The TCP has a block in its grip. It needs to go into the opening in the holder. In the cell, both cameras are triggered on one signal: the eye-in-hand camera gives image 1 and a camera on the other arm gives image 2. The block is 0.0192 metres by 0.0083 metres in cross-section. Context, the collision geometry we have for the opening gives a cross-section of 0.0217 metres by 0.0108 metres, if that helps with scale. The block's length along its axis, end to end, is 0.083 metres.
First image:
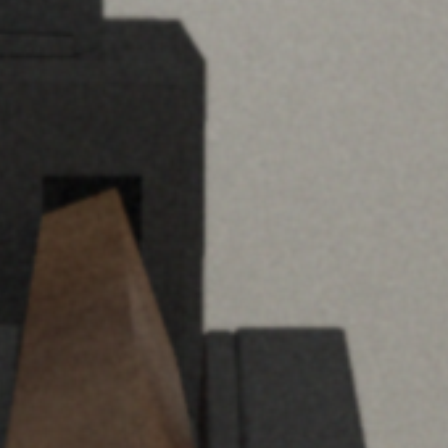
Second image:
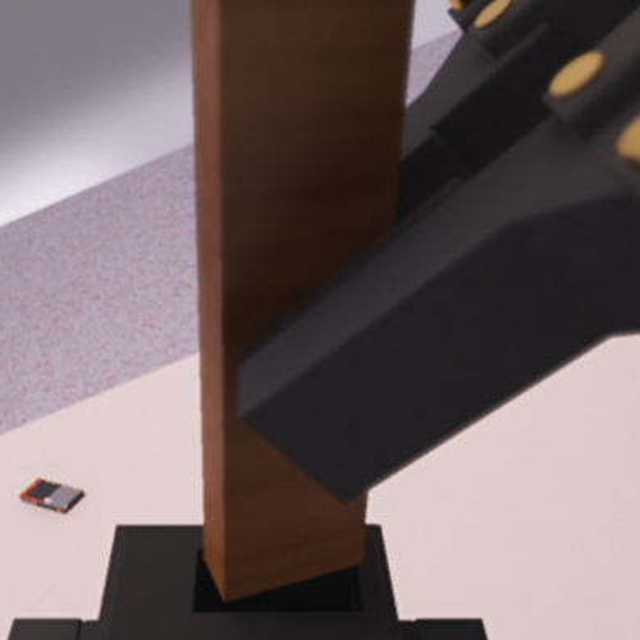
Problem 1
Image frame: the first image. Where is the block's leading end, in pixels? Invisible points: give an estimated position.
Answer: (109, 286)
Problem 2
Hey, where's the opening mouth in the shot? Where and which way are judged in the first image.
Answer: (90, 277)
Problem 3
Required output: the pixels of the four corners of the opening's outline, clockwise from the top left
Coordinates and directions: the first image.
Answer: (42, 174), (142, 175), (139, 381), (38, 380)
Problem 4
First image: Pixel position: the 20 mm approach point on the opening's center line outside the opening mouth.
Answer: (84, 329)
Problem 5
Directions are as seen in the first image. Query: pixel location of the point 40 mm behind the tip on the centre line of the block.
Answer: (117, 416)
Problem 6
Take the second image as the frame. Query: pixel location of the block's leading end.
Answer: (282, 564)
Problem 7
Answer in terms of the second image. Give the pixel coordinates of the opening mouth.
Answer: (277, 579)
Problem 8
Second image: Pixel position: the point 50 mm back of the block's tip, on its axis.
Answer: (295, 210)
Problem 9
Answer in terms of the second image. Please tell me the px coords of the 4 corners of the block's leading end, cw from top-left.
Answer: (211, 563), (332, 531), (353, 565), (228, 600)
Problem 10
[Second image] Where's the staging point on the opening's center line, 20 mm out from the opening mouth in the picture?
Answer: (280, 460)
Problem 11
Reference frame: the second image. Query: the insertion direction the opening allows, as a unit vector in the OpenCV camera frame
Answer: [-0.02, 0.86, 0.51]
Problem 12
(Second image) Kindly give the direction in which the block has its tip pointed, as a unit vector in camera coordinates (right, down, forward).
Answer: [-0.02, 0.88, 0.48]
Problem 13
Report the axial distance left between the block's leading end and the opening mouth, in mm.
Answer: 0.6 mm
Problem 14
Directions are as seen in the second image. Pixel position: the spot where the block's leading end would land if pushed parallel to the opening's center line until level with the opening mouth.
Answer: (282, 567)
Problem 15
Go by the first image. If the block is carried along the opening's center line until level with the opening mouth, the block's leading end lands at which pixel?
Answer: (109, 284)
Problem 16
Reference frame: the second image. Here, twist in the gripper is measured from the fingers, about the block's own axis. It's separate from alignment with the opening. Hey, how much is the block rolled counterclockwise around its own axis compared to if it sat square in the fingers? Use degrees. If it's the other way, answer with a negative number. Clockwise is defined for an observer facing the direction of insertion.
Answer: 20
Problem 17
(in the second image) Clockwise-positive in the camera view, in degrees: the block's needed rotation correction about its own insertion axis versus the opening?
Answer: 20°
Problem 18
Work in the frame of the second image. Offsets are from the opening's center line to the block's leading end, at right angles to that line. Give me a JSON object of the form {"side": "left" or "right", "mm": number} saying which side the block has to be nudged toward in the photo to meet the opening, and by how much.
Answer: {"side": "left", "mm": 0.7}
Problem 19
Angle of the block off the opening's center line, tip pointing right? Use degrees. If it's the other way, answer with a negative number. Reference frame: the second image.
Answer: 0
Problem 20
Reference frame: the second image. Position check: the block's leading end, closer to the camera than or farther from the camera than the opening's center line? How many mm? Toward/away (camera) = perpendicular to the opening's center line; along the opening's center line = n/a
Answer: farther, 2.0 mm
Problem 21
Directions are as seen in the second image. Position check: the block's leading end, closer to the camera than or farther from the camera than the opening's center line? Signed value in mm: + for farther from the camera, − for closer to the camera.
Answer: 2.0
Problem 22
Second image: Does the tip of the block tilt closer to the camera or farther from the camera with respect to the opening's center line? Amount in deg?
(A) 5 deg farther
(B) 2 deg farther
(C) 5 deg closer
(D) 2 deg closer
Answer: D
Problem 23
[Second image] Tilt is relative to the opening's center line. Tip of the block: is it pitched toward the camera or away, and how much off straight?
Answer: Toward, 2°
